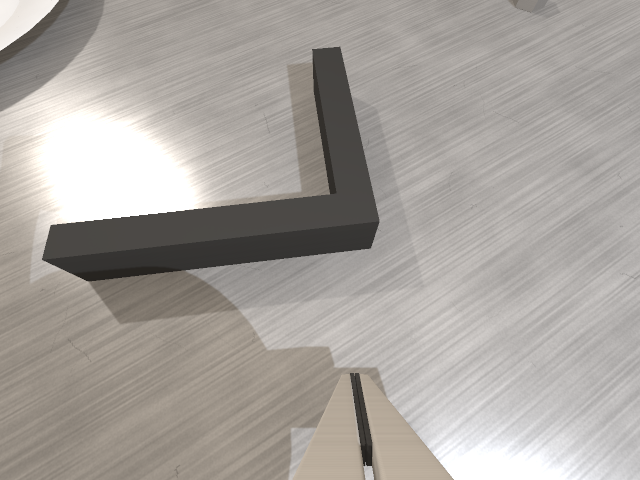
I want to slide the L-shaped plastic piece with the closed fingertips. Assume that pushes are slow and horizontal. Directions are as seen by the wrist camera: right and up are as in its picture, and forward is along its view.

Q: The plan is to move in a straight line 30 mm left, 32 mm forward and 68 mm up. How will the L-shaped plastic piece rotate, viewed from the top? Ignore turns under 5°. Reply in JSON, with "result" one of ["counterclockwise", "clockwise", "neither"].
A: {"result": "neither"}

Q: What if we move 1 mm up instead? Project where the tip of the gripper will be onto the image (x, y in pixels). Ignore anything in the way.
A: (354, 377)
